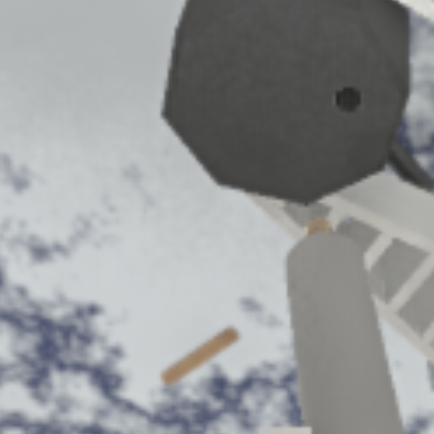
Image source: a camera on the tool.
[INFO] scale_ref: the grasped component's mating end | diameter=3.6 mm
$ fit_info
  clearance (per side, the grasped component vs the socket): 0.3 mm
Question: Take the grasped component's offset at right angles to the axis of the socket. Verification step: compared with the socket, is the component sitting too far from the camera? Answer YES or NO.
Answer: YES

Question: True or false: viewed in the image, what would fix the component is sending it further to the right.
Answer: True

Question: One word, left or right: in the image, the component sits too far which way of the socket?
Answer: left

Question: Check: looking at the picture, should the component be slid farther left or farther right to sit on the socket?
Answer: Farther right

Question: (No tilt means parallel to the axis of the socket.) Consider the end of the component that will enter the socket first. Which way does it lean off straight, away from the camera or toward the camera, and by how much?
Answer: Away from the camera, 6°

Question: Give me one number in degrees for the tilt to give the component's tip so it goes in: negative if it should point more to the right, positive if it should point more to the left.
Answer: -8°
